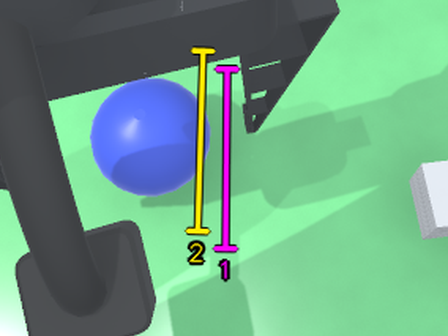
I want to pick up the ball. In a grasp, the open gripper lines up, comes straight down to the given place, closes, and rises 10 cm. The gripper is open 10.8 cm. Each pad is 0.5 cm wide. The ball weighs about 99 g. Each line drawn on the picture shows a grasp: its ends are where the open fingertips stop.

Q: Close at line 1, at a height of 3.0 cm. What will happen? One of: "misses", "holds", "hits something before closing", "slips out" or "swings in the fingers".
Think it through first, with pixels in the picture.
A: Open fingertips: (227, 69) and (225, 248)
Way in: clear.
Between the pads: nothing. They close 0.7 cm to the side of it.
Answer: misses
